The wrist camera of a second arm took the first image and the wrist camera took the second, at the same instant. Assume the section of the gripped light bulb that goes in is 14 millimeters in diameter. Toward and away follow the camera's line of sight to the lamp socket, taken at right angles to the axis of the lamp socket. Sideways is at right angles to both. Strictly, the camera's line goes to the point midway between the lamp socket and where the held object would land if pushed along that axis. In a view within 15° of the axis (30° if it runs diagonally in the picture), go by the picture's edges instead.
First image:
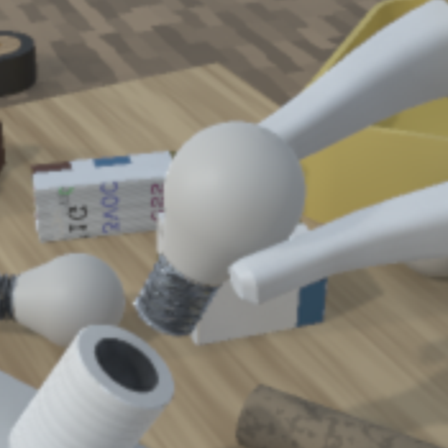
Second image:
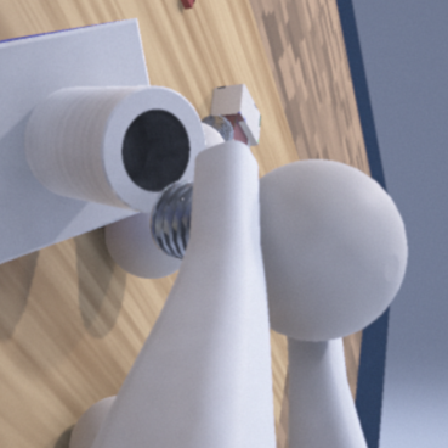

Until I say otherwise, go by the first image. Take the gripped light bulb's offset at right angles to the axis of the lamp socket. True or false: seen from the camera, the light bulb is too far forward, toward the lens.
False
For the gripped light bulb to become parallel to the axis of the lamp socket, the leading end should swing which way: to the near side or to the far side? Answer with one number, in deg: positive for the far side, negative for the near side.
2
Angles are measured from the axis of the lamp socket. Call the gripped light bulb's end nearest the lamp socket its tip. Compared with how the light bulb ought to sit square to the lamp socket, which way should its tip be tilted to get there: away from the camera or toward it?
Away from the camera
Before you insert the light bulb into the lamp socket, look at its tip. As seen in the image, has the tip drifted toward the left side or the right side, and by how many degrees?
The right side, 6 degrees
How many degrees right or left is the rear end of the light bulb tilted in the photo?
6° left.
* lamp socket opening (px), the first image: (126, 364)
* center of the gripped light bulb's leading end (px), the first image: (163, 317)
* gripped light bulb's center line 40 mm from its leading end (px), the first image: (258, 151)
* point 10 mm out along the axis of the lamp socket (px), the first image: (152, 330)
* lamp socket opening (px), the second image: (157, 150)
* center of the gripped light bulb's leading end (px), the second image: (177, 218)
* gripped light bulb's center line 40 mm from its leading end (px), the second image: (368, 262)
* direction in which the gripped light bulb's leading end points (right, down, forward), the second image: [-0.72, -0.17, 0.68]
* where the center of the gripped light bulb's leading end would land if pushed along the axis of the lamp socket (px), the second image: (154, 213)
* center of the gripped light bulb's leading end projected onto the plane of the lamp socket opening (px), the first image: (145, 341)
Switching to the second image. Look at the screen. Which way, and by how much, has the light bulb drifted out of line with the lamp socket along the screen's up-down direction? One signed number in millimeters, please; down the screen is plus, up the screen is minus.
+11.4 mm
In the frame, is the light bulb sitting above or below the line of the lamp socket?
Below
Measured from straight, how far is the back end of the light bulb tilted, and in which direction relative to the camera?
7°, away from the camera
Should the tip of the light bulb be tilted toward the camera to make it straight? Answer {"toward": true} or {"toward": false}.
{"toward": false}
